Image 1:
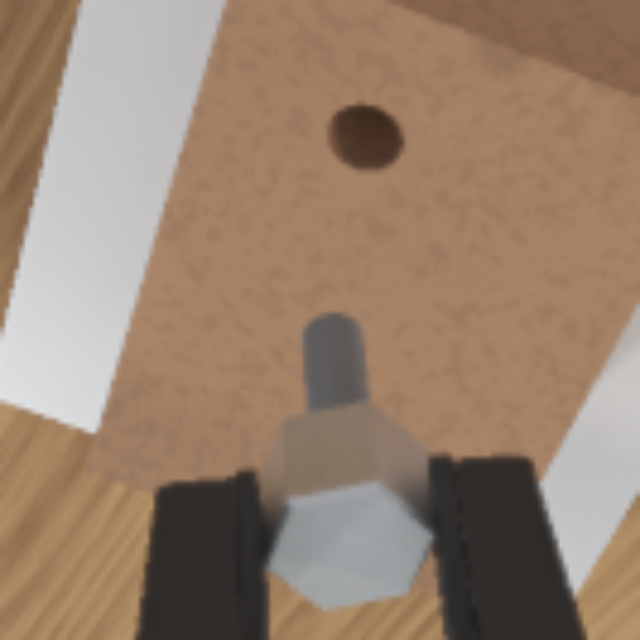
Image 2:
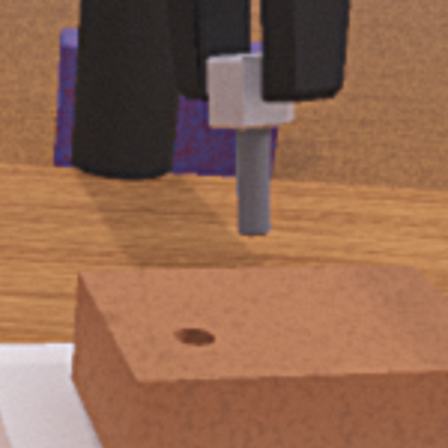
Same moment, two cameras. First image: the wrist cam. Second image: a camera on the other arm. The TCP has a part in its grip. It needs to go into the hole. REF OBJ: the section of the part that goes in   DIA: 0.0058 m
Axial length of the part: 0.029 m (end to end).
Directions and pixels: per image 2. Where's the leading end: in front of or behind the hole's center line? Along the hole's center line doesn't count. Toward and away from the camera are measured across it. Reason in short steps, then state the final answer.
Image 2: leading end at (254, 234), hole at (194, 336)
Image 1: leading end at (332, 334), hole at (365, 138)
Let g be the gap along the axis, d the offset away from image 2's camera, and s the offset to the right in image 2
s ≈ 8.1 mm
In image 2 it looks 18.6 mm out along the axis: 0.91 g + 0.4 d - 0.01 s = 18.6
In image 1 it looks 2.8 mm across the axis (right is positive): 0.93 d - 0.38 s = 2.8
Solving: g = 17.8 mm, d = 6.3 mm
=> behind
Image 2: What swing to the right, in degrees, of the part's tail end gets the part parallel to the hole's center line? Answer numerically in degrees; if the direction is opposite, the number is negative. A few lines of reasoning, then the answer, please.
Leading end at (254, 234)
20 mm back along its center line: (252, 114)
If it were straight, that would be at (270, 118)
The difference has a component of 18.5 px to the left
At about 6.0 px/mm, that's 18.5 / 6.0 = 3.1 mm
Its tail end leans asin(3.1 / 20) = 9° that way, so its leading end points to the right
=> 9
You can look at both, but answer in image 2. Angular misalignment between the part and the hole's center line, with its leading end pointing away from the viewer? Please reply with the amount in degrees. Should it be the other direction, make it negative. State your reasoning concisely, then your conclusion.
If it were straight, the part would be seen about 71° from end-on
It's seen about 81° from end-on
Its tail end leans 81 - 71 = 10° away from the viewer, so its leading end points toward the viewer
=> -10
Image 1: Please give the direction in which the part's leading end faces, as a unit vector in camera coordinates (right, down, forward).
[-0.05, -0.67, 0.74]
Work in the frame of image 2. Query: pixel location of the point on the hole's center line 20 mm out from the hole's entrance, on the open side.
(207, 228)
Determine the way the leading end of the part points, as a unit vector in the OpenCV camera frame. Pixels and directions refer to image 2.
[0.06, 0.93, 0.36]
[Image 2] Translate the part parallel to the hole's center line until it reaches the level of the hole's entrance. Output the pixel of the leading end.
(241, 327)
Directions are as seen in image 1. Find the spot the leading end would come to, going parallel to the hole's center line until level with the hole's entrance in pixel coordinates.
(365, 227)
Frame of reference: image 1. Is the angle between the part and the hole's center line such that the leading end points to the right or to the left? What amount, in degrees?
left, 13 degrees
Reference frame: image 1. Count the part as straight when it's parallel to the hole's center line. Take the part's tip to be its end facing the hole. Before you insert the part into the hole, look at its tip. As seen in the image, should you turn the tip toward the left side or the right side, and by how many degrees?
The right side, 13 degrees
